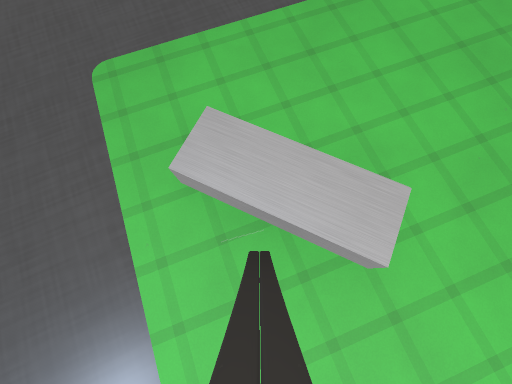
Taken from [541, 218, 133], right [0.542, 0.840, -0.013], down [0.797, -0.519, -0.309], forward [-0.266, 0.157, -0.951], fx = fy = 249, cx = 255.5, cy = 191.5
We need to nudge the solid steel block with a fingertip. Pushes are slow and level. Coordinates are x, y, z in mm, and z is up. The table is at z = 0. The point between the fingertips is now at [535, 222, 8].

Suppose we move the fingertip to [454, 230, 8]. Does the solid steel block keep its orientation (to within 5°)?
No

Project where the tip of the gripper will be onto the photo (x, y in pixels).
[194, 128]

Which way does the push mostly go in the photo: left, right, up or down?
up

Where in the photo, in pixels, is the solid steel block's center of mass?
[285, 185]

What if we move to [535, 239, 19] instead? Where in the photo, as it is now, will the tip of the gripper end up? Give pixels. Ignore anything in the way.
[290, 234]

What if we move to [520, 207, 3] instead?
[218, 248]
